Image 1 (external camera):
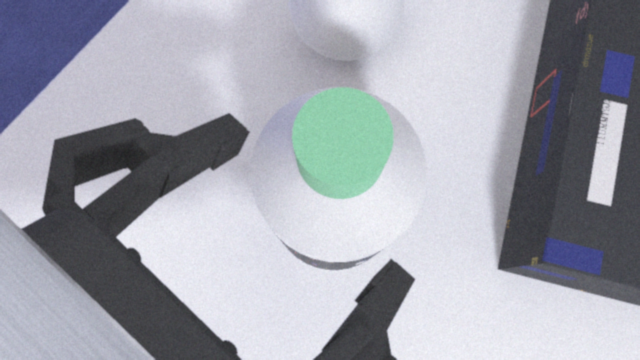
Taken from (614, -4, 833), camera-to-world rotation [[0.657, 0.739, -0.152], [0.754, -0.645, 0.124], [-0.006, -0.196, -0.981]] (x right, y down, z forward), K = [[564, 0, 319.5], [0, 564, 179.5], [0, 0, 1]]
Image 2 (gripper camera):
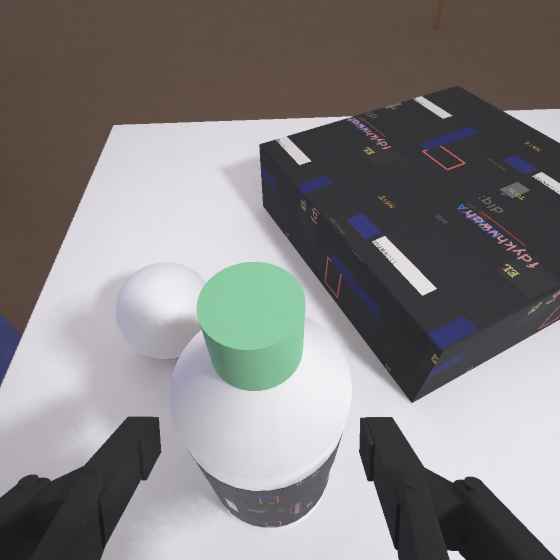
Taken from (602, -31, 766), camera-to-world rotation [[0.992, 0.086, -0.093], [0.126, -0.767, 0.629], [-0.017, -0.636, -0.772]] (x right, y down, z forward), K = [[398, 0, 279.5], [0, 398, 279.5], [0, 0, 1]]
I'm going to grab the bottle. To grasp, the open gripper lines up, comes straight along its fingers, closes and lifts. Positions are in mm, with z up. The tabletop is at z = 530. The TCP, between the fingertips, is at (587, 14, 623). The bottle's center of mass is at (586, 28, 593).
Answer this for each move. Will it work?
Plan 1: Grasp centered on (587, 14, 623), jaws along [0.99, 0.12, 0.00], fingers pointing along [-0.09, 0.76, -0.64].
Yes
